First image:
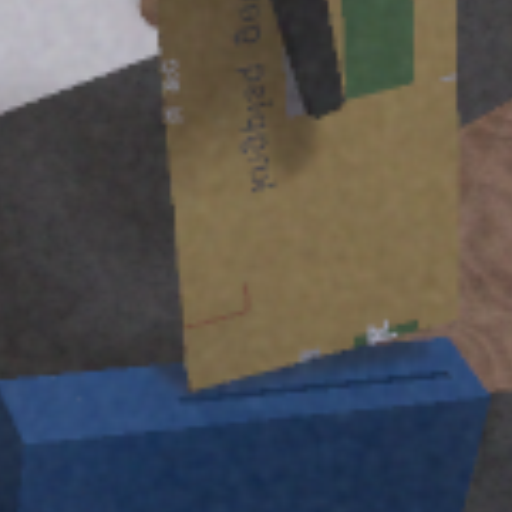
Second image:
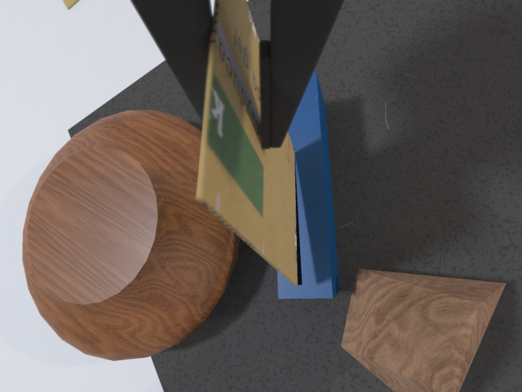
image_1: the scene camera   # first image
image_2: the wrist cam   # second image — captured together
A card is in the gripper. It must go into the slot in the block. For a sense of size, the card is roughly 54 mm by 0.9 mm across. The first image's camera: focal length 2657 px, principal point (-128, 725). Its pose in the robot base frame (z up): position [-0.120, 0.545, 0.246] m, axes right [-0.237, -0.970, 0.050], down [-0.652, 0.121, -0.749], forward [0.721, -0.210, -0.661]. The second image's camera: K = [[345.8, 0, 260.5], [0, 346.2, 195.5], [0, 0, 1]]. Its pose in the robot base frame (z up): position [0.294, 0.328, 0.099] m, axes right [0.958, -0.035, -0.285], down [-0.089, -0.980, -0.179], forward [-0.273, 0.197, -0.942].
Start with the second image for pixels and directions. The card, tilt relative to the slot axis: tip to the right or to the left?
Left

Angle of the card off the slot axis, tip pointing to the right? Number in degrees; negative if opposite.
-2

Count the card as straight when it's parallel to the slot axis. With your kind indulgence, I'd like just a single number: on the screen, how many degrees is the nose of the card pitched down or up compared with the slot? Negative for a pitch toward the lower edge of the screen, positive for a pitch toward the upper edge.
-11°

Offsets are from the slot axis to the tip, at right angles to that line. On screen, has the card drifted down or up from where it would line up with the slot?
Down

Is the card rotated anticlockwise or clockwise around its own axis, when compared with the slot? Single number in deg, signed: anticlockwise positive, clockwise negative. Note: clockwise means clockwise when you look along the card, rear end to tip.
0

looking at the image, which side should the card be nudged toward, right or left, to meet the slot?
left

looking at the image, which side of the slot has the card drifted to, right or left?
right
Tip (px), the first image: (324, 355)
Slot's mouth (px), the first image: (316, 387)
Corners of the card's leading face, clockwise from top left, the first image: (195, 388), (450, 319), (451, 322), (196, 390)
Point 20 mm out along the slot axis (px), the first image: (333, 297)
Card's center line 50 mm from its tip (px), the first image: (313, 121)
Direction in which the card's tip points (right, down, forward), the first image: [0.15, 0.74, 0.65]
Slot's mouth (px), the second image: (295, 214)
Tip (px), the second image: (294, 214)
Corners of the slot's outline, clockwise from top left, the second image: (289, 149), (294, 148), (302, 284), (296, 284)
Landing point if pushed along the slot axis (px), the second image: (297, 216)
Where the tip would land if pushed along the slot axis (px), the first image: (318, 384)

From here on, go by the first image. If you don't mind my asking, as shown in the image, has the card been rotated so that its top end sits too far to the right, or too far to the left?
Its top end sits 11° too far to the left.

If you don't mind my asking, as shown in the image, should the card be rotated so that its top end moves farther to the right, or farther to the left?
Its top end should move 11° farther to the right.
